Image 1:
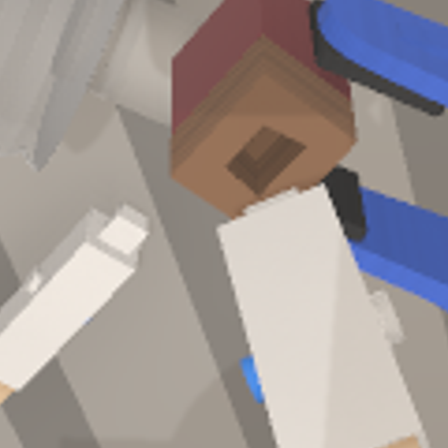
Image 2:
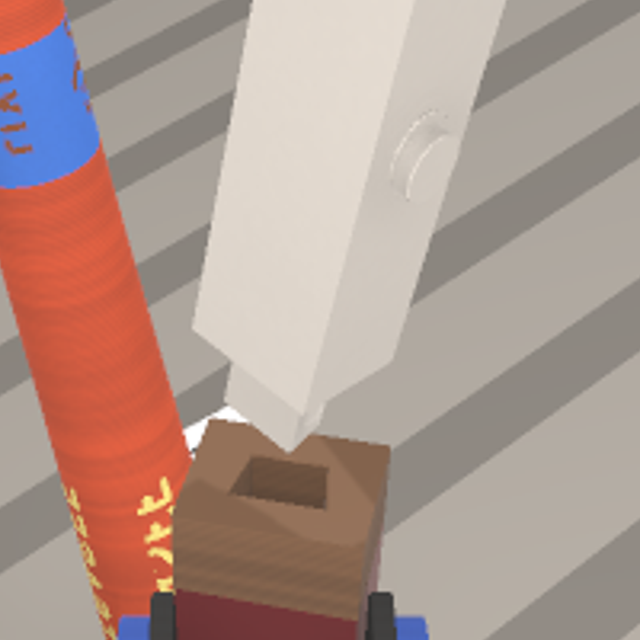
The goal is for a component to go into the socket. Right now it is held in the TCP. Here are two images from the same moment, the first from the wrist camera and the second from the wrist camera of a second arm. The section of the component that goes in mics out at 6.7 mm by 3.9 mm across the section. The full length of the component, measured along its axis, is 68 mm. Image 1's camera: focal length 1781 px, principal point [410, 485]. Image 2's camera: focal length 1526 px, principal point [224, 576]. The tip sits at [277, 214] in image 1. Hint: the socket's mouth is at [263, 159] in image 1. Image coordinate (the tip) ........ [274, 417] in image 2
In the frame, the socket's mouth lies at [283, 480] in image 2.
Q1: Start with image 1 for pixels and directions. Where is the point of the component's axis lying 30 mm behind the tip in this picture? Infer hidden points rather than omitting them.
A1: [331, 372]
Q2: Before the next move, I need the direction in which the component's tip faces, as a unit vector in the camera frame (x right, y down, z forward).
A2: [-0.21, -0.56, 0.80]
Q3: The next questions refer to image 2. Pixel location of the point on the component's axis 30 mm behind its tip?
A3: [368, 43]
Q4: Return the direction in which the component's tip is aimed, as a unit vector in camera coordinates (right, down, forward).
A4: [-0.16, 0.65, 0.74]
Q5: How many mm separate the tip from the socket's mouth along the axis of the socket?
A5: 7.6 mm
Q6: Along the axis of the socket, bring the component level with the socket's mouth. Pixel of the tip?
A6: [272, 493]
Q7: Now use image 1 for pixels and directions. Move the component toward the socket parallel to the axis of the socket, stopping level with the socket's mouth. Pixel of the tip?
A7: [274, 172]
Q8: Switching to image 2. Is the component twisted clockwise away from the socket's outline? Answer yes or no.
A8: Yes
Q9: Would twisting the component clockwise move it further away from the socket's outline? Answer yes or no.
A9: Yes
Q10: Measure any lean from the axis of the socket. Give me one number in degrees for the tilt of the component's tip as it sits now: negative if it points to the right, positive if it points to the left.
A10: +10°
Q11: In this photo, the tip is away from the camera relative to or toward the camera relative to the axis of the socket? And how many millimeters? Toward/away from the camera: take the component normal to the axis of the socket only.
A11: Toward, 1.6 mm
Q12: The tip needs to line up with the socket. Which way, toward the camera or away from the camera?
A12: Away
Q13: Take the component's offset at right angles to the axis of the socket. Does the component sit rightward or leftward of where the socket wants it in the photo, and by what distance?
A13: Leftward, 0.8 mm
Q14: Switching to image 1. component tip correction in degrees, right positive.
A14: 7
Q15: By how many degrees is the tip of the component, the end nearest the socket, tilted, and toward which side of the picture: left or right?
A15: 7° to the left
